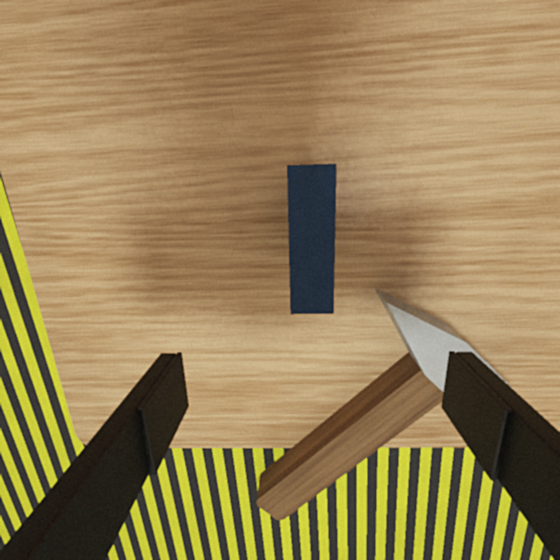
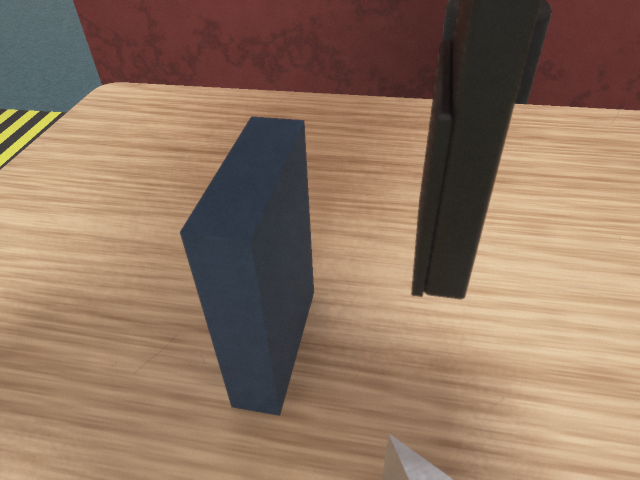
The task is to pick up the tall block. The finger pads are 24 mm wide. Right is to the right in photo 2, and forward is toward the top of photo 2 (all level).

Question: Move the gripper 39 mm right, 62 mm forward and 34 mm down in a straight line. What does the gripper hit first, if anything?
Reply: Nothing
